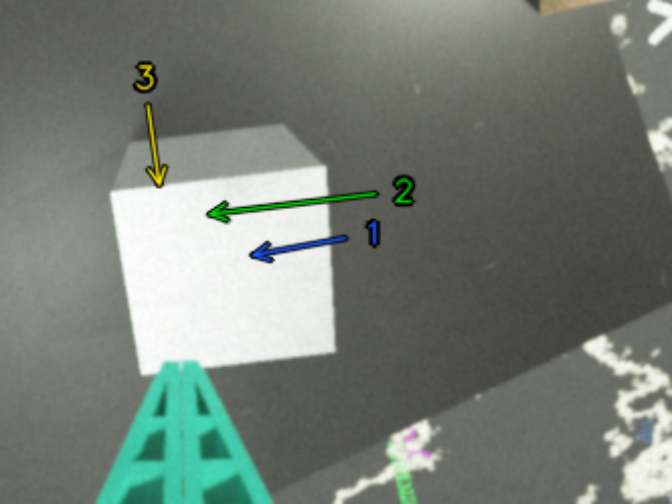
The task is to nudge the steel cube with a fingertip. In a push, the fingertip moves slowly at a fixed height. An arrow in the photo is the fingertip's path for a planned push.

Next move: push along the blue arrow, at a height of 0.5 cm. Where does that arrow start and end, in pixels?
From (345, 238) to (253, 255)

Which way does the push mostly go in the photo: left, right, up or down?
left

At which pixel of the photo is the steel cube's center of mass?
(219, 235)

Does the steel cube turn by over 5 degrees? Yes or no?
Yes
